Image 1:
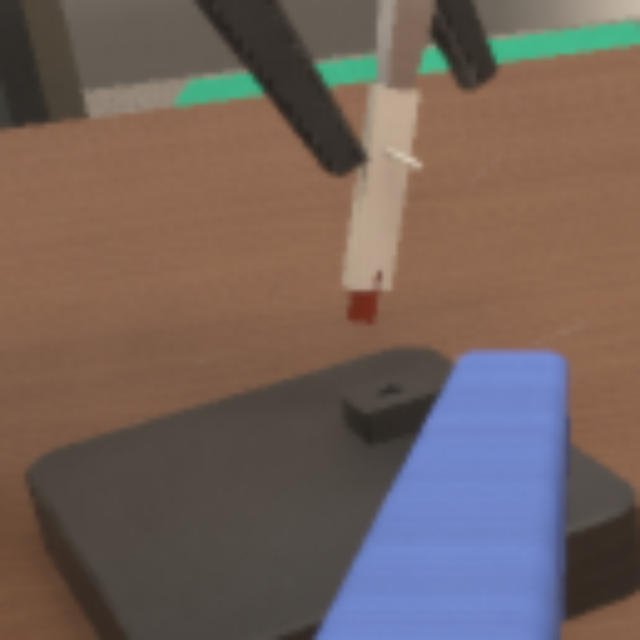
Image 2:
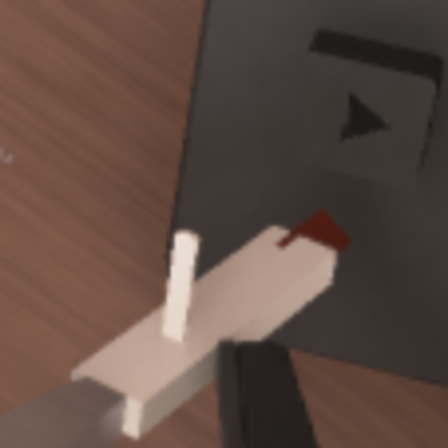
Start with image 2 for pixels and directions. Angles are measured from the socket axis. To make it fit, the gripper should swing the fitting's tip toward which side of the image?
Left
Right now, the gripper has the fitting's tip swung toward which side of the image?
Right
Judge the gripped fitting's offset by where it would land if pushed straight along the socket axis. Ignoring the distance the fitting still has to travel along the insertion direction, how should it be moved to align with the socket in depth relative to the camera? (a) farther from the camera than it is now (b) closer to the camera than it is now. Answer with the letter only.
b
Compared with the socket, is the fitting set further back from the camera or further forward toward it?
Further back
